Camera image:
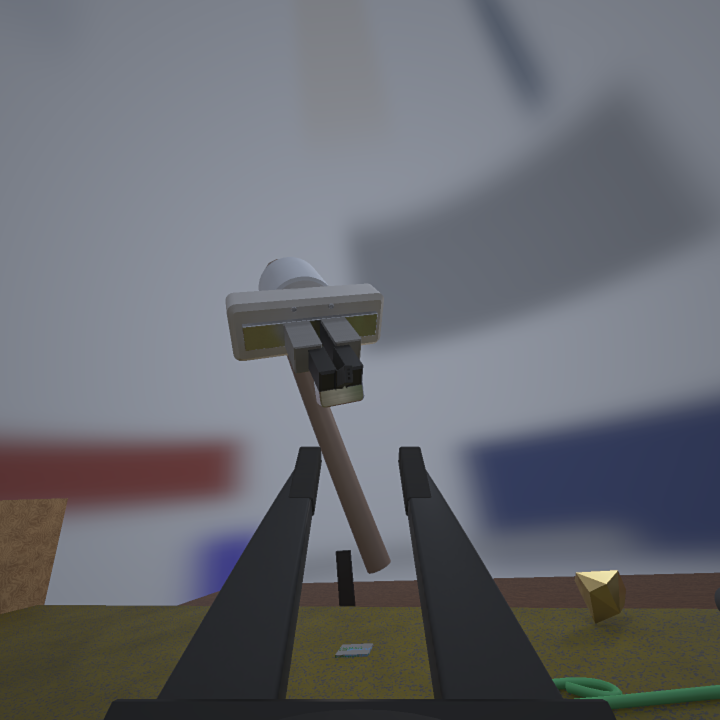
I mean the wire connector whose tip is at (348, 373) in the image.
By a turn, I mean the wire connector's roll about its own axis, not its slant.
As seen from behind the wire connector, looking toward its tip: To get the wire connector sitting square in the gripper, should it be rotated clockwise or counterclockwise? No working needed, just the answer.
Clockwise
